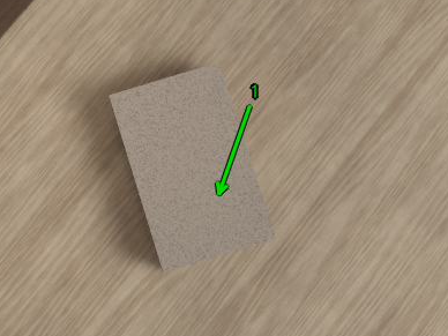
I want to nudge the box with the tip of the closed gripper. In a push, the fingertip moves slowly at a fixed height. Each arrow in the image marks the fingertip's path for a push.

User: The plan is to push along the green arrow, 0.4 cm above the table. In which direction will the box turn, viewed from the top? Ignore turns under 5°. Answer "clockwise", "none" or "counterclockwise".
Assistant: clockwise
